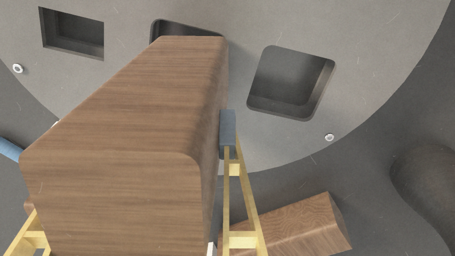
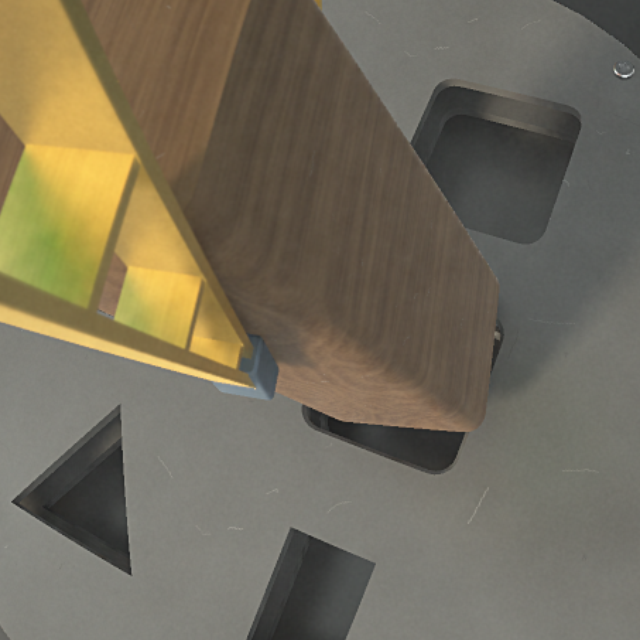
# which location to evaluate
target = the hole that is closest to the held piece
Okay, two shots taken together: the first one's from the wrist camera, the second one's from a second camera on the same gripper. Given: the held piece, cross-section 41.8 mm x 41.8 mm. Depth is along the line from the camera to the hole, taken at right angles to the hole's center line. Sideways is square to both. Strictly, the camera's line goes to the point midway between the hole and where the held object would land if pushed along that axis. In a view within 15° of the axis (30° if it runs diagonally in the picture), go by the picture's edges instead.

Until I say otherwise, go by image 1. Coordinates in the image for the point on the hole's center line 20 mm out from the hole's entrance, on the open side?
(179, 76)

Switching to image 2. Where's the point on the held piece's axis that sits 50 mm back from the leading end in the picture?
(332, 279)

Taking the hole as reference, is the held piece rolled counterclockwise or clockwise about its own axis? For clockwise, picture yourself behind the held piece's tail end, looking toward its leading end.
Counterclockwise

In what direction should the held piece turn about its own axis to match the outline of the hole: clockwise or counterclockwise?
Clockwise

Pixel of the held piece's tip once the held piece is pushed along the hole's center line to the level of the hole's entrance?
(417, 352)

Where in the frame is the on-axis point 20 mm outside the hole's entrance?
(384, 352)

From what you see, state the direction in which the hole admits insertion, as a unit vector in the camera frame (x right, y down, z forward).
[0.17, 0.32, 0.93]

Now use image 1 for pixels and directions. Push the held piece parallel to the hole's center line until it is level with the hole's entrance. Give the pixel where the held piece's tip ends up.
(194, 67)

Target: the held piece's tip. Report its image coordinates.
(193, 71)

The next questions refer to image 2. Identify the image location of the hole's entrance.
(401, 371)

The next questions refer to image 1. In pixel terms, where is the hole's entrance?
(185, 61)

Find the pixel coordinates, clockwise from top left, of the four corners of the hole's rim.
(153, 18), (227, 36), (212, 99), (146, 84)

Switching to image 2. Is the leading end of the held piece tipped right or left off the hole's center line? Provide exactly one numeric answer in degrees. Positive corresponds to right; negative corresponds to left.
8

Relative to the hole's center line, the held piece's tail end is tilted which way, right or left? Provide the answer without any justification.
Left

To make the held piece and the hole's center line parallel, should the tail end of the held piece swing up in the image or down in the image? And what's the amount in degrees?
0°

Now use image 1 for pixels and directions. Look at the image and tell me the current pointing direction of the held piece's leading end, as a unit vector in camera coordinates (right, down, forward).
[0.05, -0.47, 0.88]

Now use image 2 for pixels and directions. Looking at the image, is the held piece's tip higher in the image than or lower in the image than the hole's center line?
Higher

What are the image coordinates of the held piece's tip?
(413, 346)

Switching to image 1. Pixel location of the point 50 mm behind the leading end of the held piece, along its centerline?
(177, 105)
